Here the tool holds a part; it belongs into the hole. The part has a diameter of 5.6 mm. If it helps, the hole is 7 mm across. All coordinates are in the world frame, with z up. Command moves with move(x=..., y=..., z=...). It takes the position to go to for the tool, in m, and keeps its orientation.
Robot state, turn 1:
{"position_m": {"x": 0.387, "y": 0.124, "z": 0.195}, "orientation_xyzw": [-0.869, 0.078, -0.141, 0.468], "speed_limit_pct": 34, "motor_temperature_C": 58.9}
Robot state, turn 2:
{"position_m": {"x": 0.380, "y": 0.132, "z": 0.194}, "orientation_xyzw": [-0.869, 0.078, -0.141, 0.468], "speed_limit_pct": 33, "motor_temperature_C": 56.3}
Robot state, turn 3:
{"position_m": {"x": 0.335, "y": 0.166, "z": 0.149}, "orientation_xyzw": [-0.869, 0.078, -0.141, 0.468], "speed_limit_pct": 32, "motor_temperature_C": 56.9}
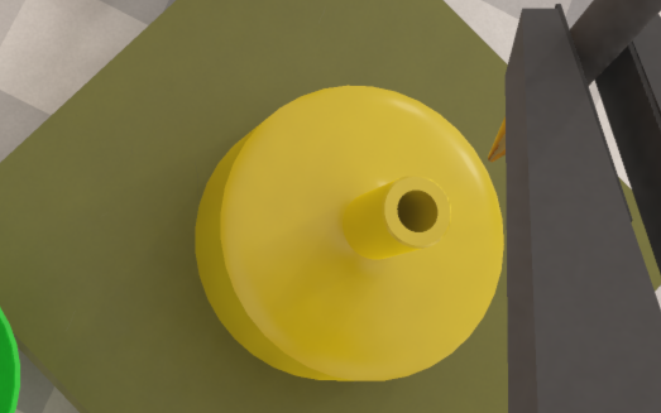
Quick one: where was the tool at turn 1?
{"x": 0.387, "y": 0.124, "z": 0.195}
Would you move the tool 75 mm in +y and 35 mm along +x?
move(x=0.370, y=0.241, z=0.149)
